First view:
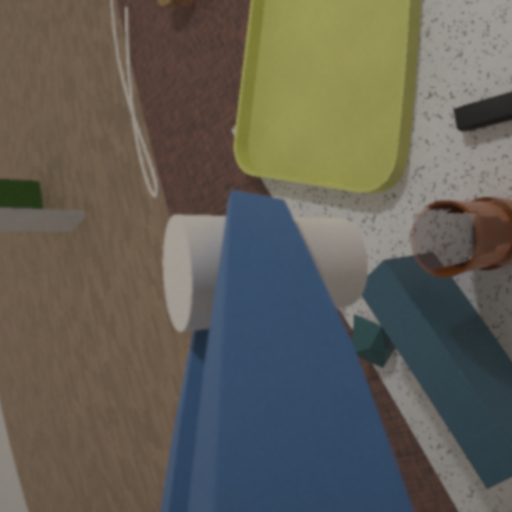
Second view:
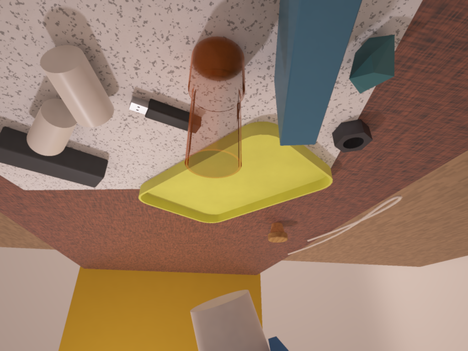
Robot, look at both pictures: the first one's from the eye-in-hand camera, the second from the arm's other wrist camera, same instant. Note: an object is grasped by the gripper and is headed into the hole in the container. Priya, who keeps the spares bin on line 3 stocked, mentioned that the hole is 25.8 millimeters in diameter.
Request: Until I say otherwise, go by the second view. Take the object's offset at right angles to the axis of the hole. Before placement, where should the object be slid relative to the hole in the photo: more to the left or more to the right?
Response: It should be slid more to the left.

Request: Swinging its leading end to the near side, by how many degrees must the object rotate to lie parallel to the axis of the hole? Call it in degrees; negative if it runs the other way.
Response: -11.5

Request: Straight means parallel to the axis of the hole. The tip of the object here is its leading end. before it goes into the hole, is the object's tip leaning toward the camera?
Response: yes

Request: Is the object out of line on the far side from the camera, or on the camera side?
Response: On the camera side, 1.5 mm.

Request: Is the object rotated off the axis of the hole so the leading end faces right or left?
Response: Left
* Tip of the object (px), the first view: [341, 262]
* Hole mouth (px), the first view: [444, 238]
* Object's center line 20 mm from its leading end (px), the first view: [274, 268]
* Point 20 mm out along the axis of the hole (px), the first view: [420, 241]
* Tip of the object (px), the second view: [219, 300]
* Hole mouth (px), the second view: [213, 164]
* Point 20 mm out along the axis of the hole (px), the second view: [211, 202]
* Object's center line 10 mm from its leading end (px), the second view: [227, 327]
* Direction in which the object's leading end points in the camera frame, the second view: [-0.30, -0.92, 0.26]
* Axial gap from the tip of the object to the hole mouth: 61.8 mm
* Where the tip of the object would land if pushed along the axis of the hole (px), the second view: [223, 163]
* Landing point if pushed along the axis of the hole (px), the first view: [436, 249]
